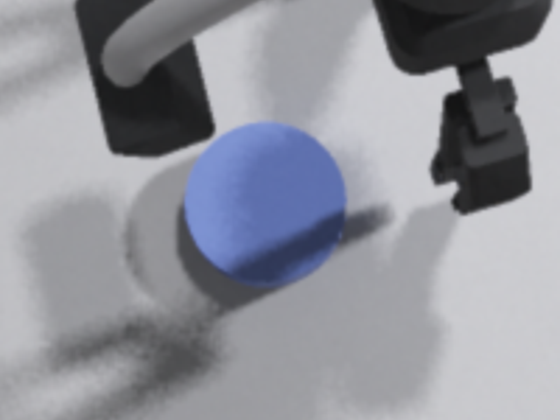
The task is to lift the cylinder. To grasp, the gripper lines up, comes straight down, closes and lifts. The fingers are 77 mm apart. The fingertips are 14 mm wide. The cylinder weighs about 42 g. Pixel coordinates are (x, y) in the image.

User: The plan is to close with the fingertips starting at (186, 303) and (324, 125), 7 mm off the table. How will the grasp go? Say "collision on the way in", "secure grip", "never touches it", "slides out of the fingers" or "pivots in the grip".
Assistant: secure grip
